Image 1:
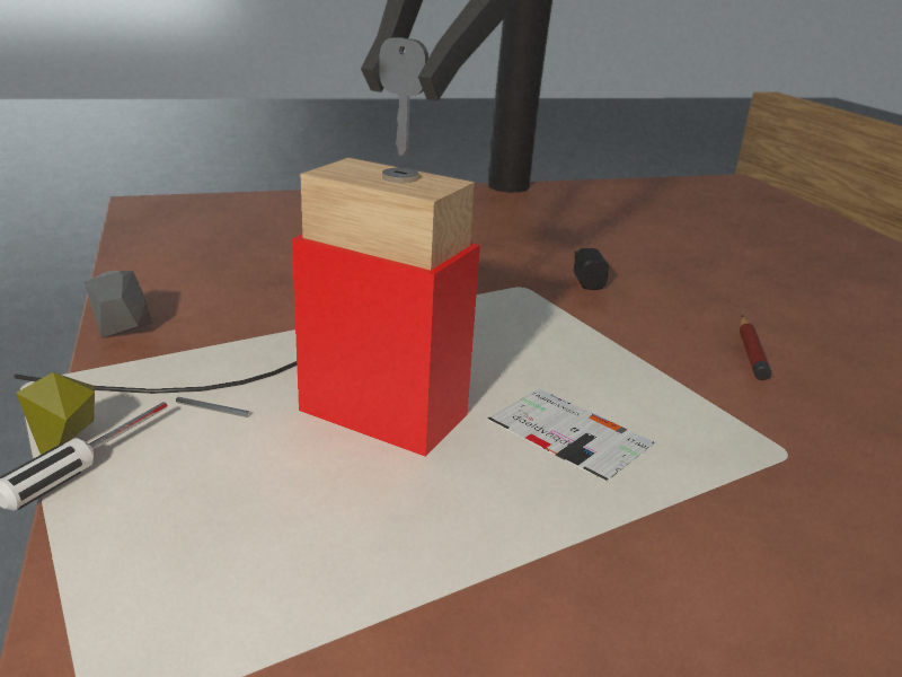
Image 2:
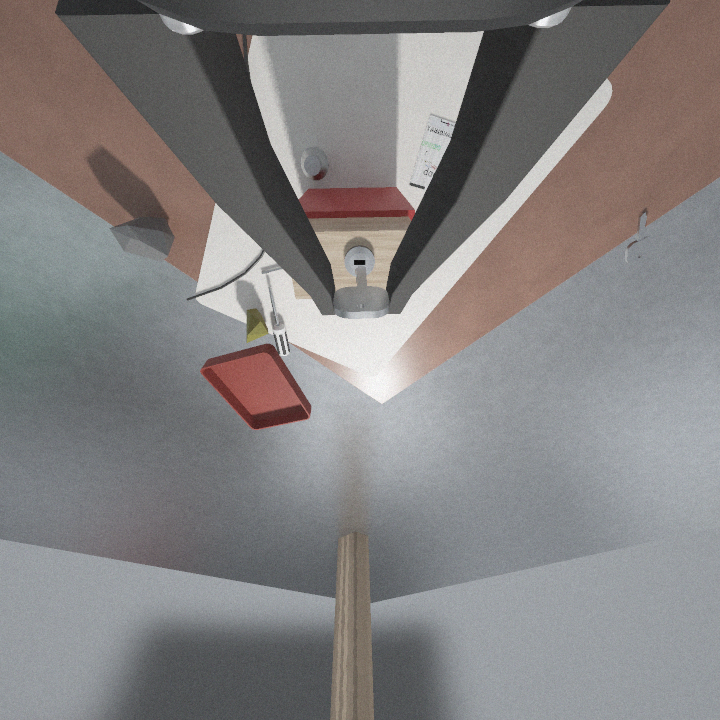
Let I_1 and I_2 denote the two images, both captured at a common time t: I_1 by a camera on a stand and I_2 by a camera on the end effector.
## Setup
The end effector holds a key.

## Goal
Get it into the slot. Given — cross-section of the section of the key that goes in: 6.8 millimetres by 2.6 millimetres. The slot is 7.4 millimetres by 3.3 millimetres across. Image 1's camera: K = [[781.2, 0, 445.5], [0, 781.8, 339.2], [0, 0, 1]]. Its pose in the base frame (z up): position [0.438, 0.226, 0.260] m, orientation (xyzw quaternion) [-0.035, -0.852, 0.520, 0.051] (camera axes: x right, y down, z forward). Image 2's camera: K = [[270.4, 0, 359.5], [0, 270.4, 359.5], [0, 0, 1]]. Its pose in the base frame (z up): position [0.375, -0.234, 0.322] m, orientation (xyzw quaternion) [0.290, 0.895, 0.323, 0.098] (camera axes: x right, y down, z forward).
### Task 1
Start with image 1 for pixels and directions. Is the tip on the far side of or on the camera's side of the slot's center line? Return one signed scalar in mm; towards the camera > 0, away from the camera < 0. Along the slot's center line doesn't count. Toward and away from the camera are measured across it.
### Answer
0

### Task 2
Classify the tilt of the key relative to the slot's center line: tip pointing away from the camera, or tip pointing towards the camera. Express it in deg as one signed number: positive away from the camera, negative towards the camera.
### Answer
0

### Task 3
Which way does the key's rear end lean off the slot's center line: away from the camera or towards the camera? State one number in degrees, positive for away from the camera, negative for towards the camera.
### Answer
0

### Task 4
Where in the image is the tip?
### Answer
[401, 154]

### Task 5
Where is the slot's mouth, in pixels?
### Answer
[400, 172]

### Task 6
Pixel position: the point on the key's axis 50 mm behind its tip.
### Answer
[404, 54]

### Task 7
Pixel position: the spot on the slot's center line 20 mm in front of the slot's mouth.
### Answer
[401, 134]

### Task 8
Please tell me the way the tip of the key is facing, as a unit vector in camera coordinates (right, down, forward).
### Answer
[-0.05, 0.89, 0.45]

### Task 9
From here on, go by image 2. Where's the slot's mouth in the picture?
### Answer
[359, 262]

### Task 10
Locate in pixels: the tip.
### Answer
[360, 267]

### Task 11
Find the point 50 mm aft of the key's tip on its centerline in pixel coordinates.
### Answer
[361, 307]

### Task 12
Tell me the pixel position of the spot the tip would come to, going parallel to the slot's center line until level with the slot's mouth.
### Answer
[359, 262]

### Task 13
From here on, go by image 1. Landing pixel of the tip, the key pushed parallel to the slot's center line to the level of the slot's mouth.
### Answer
[401, 172]
